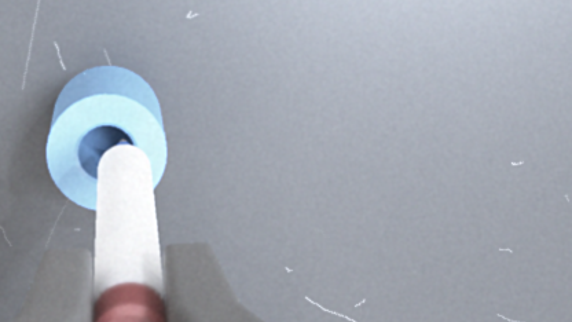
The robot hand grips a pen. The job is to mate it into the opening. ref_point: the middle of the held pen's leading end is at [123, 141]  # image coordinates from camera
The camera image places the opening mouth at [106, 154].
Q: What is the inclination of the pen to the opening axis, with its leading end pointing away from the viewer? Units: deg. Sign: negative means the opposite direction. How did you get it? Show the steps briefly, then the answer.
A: If it were straight, the pen would be seen about 17° from end-on
It's seen about 17° from end-on
Its rear end leans 17 - 17 = 0°
=> 0

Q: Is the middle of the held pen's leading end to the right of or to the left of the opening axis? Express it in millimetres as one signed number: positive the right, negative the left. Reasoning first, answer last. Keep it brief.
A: Leading end at [123, 141], opening at [106, 154]
Gap along the axis ≈ 1.4 mm
Pushed straight in, it lands at [123, 139]
Its miss has a component of 16.8 px to the right
Scale that way ≈ 4.67 px/mm
Offset = 16.8 / 4.67 = 3.6 mm
=> 3.6

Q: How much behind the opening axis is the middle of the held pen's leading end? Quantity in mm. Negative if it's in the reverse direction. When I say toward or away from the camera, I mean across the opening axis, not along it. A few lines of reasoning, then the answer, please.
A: Leading end at [123, 141], opening at [106, 154]
Gap along the axis ≈ 1.4 mm
Pushed straight in, it lands at [123, 139]
Its miss has a component of 14.2 px toward the viewer
Scale that way ≈ 4.55 px/mm
Offset = 14.2 / 4.55 = 3.1 mm
=> -3.1

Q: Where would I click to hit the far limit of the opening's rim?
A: [106, 182]

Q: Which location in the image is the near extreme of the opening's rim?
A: [106, 126]

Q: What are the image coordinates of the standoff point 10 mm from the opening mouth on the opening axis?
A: [106, 169]

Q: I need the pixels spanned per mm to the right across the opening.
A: 4.6

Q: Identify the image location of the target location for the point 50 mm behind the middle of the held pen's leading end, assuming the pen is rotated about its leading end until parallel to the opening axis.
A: [126, 232]
